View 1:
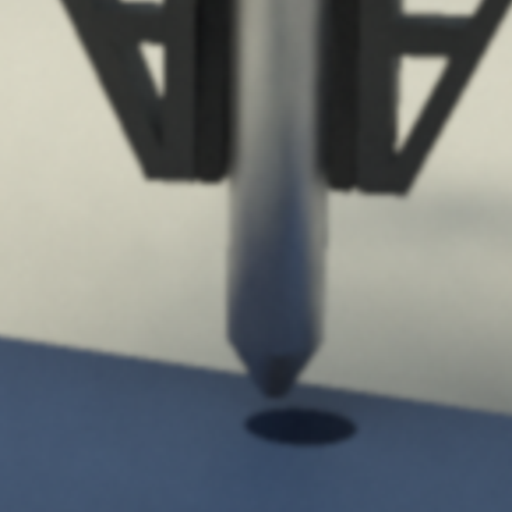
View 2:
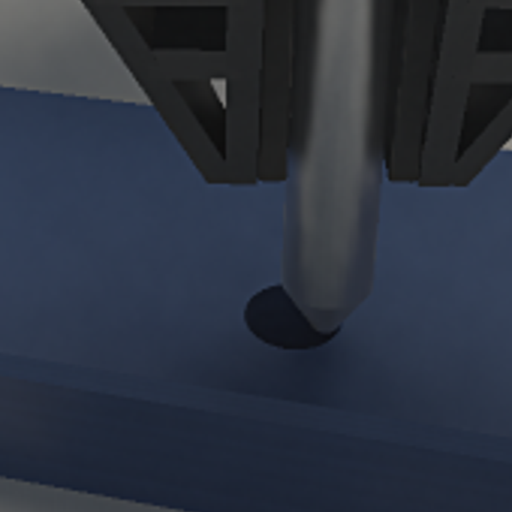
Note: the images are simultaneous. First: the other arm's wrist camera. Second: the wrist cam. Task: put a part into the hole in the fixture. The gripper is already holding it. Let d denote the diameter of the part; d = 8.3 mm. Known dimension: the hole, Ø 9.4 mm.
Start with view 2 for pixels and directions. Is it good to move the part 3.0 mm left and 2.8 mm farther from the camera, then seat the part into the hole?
No. Swing the part's top 4 deg closer to the camera, pivoting on its lower end. Then make that move, and guide it straight in.
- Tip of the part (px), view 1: [273, 393]
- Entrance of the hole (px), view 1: [300, 426]
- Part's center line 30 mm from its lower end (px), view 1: [281, 44]
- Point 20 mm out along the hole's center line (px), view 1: [307, 189]
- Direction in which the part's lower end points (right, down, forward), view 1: [0.00, 0.98, 0.22]
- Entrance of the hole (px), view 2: [293, 315]
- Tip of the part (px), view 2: [325, 324]
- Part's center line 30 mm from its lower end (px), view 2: [341, 28]
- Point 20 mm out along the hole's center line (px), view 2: [302, 140]
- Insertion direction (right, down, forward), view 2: [0.00, 0.83, 0.56]
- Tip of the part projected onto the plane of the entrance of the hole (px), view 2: [324, 338]
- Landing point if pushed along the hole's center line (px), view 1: [273, 411]
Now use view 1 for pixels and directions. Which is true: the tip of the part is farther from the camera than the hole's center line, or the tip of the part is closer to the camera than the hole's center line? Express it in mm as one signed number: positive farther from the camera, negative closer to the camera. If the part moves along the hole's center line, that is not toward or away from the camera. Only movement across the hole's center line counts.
+3.4
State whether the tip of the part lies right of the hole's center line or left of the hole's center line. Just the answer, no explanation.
Left
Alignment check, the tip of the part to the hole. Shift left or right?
Right
